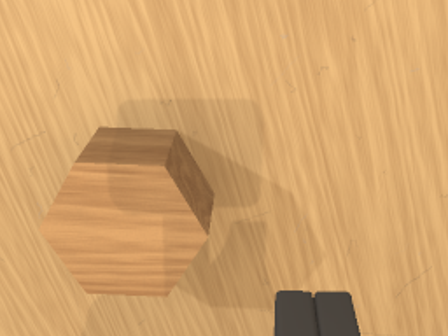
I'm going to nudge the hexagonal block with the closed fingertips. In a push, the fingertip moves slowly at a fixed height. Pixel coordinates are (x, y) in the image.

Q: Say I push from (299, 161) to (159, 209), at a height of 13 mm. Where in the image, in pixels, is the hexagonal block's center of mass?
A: (132, 210)

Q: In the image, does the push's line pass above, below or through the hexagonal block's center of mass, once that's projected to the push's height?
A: Below it

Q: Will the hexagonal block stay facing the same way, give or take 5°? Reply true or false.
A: false
